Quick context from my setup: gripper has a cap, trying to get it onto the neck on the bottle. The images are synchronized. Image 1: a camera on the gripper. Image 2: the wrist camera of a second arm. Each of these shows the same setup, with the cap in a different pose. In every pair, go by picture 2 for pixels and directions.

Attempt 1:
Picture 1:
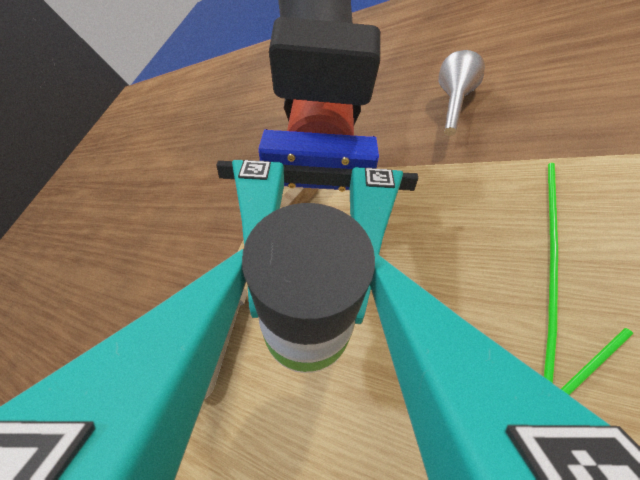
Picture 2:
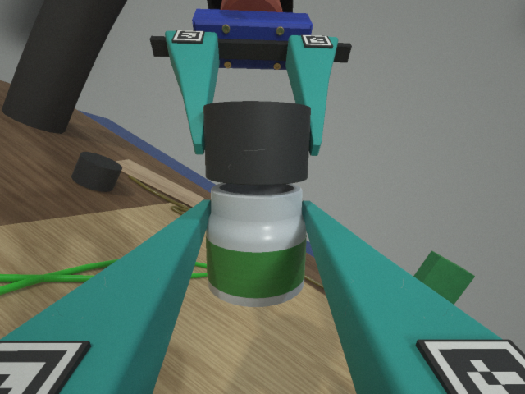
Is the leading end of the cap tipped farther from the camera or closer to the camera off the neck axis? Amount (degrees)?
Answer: 0°
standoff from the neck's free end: 0.0046 m

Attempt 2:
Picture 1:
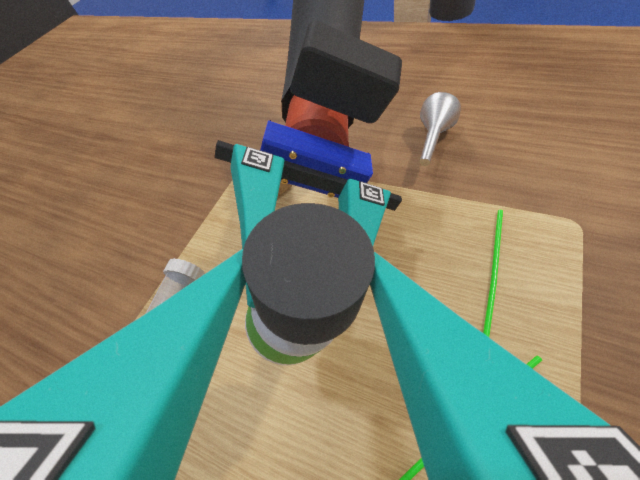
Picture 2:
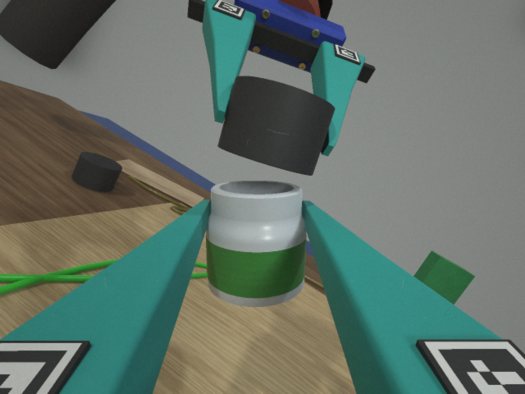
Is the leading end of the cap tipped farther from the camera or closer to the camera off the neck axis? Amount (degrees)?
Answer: 0°
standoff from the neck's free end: 0.0115 m

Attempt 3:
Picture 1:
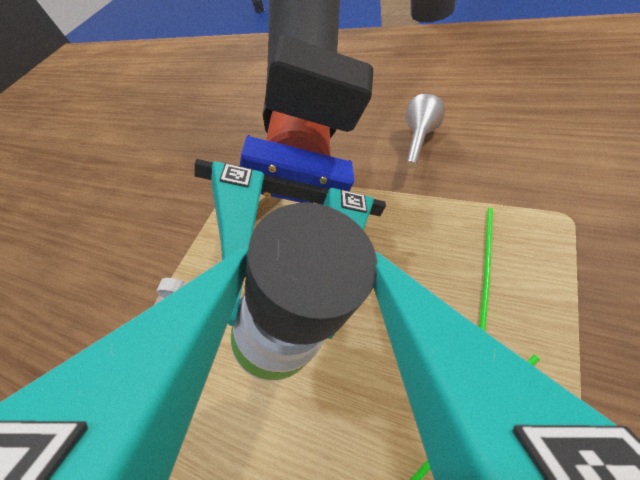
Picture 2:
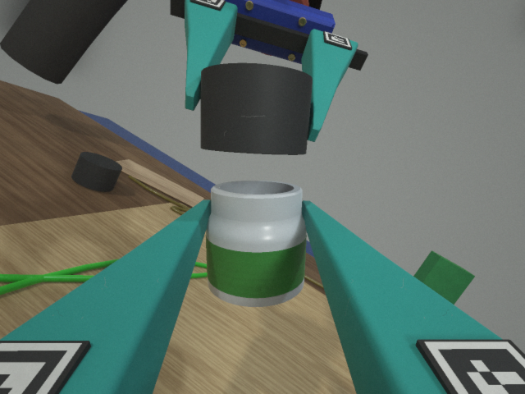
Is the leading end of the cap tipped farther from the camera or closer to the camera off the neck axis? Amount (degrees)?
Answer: 0°
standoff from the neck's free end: 0.0159 m

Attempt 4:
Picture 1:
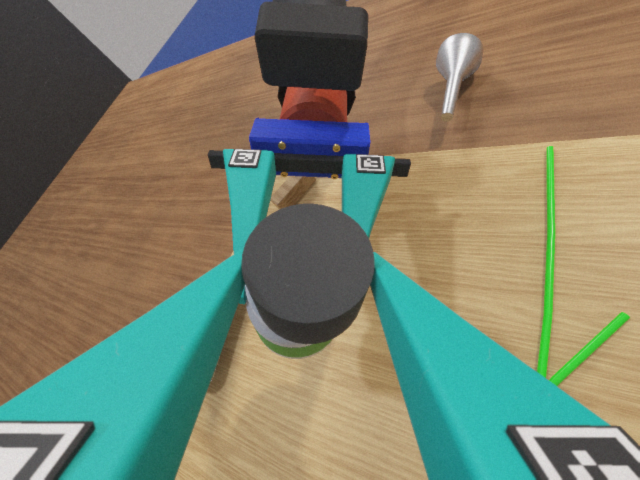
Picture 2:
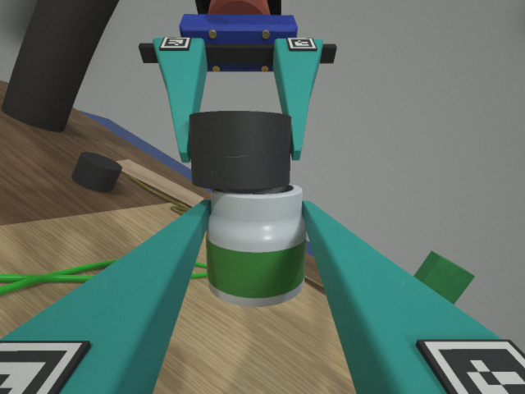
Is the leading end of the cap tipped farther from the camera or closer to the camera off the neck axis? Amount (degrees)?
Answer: 2° closer
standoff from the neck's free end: 0.0012 m

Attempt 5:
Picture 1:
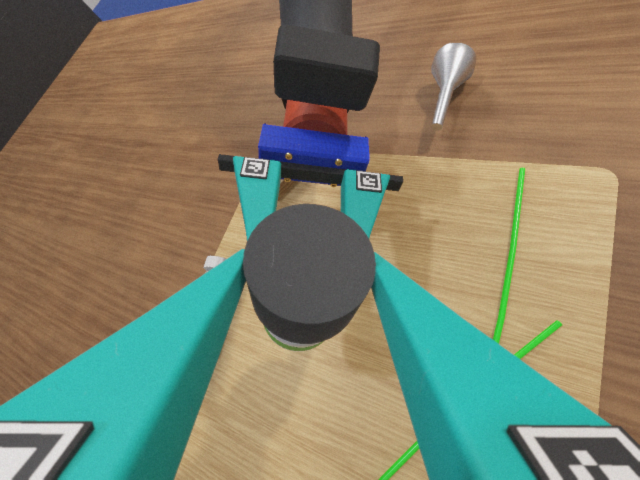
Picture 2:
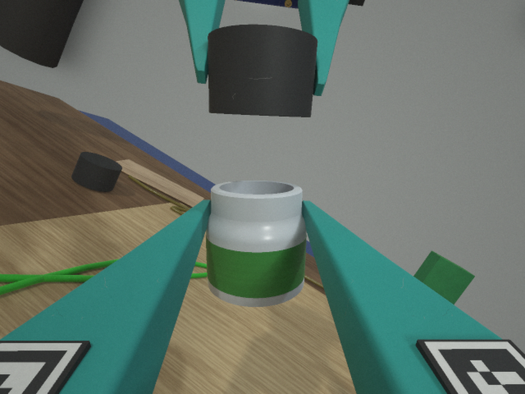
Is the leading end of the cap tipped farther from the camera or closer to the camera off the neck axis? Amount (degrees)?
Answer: 5° farther
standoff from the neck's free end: 0.0312 m

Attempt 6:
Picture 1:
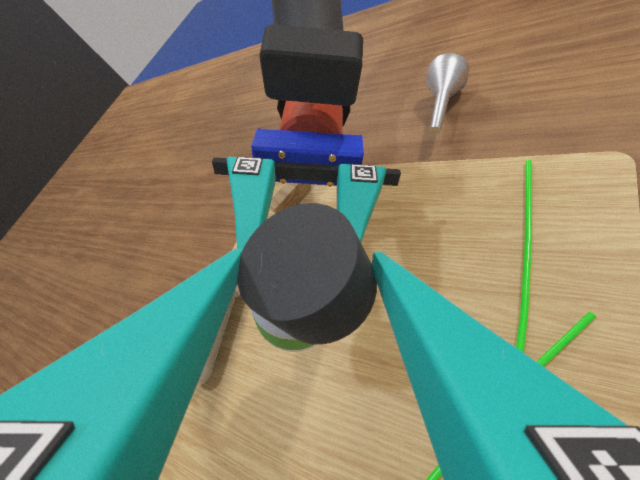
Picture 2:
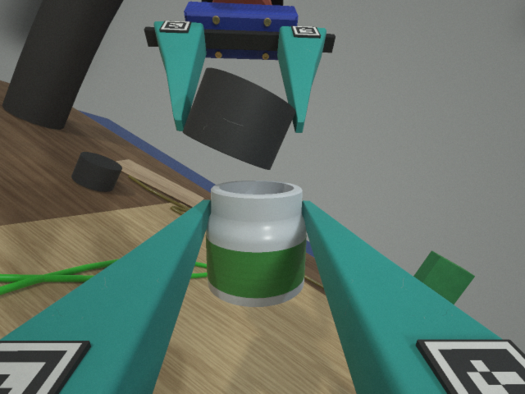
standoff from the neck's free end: 0.0150 m
